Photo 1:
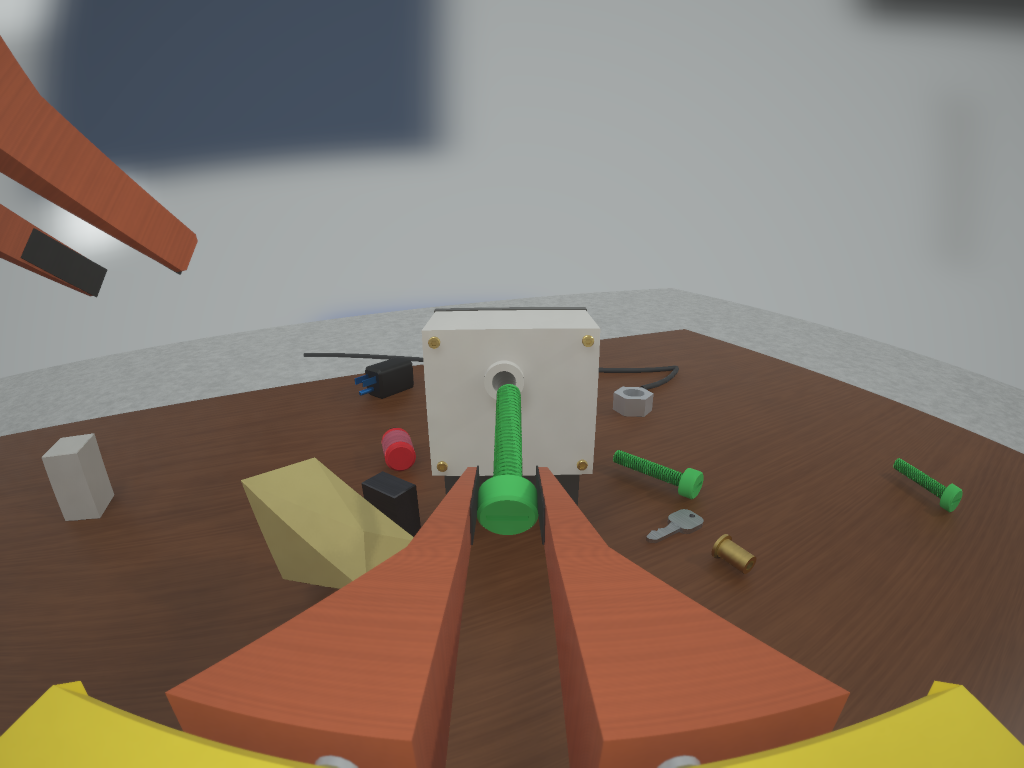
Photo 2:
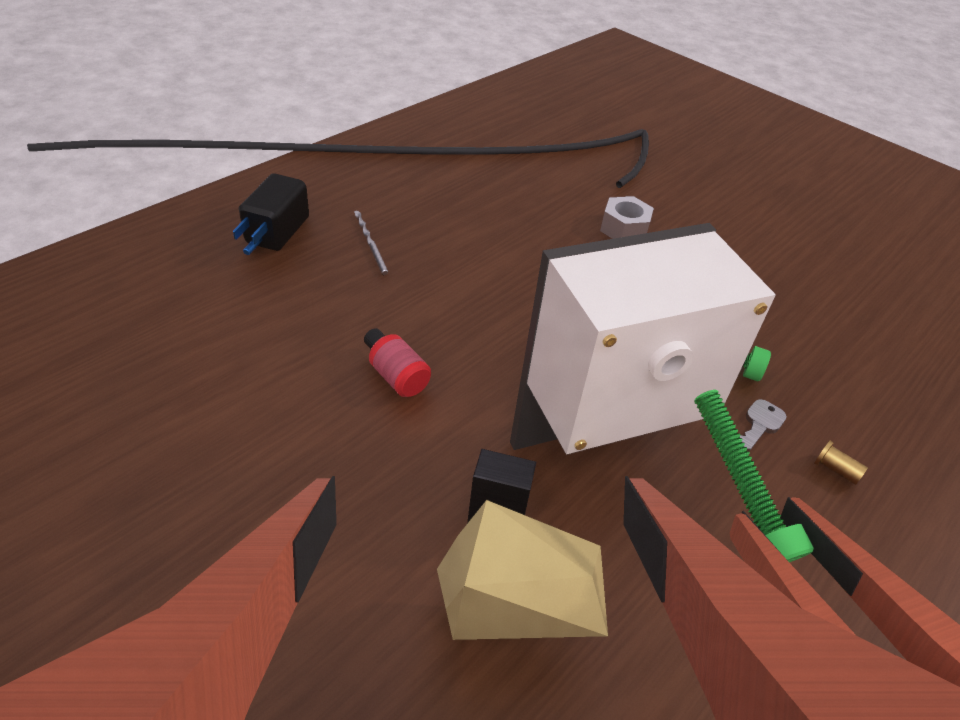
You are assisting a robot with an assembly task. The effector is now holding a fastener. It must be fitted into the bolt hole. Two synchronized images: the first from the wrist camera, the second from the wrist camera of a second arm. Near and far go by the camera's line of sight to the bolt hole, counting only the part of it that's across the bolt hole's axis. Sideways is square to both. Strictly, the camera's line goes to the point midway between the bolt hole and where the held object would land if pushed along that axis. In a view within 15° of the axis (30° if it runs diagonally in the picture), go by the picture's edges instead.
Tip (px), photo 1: (508, 393)
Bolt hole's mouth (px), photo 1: (504, 382)
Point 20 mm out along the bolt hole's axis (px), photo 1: (503, 398)
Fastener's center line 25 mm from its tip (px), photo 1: (508, 433)
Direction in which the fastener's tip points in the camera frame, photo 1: [0.01, -0.58, 0.81]
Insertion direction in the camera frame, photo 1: [0.00, -0.34, 0.94]
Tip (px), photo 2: (705, 395)
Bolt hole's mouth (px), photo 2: (673, 365)
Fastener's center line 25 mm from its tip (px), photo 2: (735, 455)
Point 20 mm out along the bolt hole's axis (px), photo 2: (700, 401)
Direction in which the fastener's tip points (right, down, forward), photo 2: [-0.30, -0.85, 0.43]
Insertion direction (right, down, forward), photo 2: [-0.35, -0.68, 0.64]
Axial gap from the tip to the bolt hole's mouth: 19.4 mm
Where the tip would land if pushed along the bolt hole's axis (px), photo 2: (679, 360)
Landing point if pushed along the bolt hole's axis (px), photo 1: (508, 378)

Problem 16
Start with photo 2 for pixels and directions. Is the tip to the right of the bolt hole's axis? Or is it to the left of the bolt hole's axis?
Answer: Right

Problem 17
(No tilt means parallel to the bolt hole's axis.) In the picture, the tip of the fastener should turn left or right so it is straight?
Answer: left

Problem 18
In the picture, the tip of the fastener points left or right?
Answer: right

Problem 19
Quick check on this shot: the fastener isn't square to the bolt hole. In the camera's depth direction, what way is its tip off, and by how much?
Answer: Toward the camera, 12°
